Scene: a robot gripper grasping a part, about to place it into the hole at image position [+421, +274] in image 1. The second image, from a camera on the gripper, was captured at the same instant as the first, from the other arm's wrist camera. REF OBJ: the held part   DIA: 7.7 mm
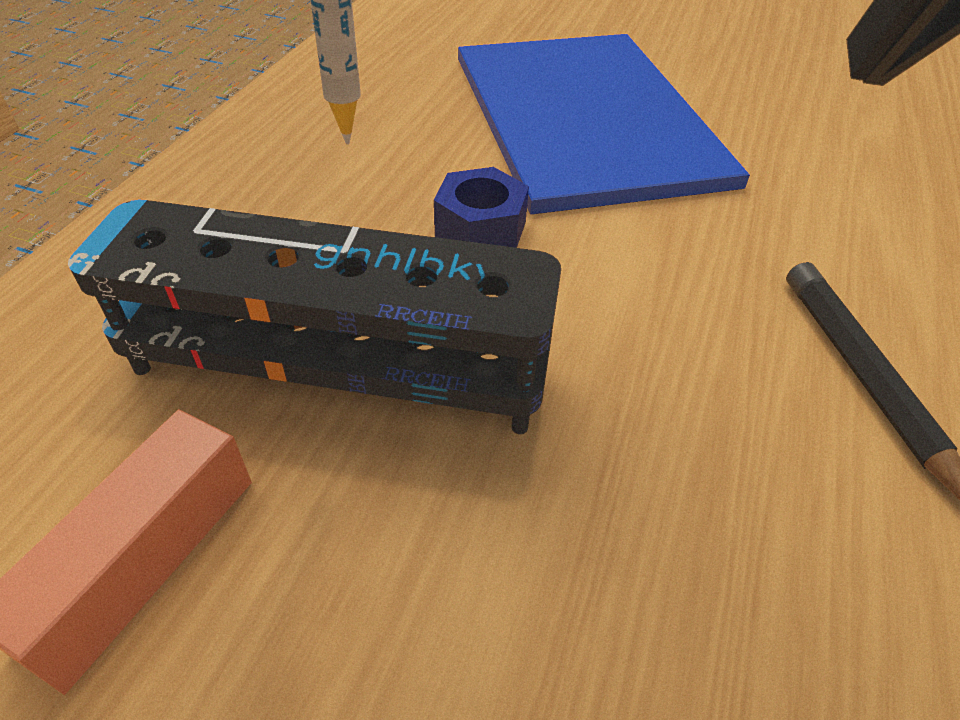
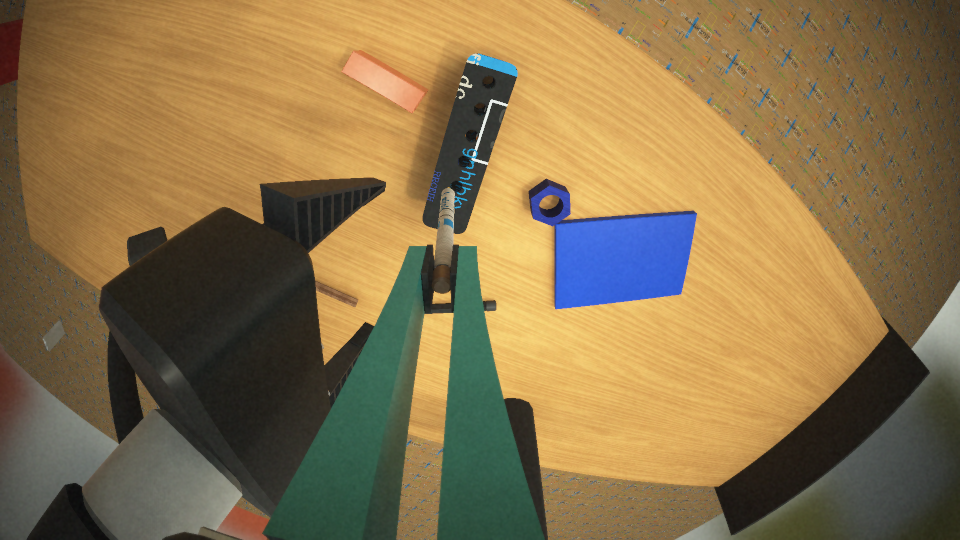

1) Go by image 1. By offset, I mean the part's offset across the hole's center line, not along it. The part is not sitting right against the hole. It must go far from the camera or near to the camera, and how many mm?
Far from the camera, by 2.1 mm.

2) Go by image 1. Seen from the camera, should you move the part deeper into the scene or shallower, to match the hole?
Deeper

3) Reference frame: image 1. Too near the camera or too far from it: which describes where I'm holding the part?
Too near the camera.

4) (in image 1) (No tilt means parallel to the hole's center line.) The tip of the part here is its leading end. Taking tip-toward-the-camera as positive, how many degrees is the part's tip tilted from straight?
2 degrees

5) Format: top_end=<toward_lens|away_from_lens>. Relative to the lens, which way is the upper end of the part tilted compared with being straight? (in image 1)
top_end=away_from_lens

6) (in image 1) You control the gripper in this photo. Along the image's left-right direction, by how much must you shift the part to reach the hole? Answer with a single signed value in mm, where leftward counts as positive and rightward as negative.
-14.9 mm
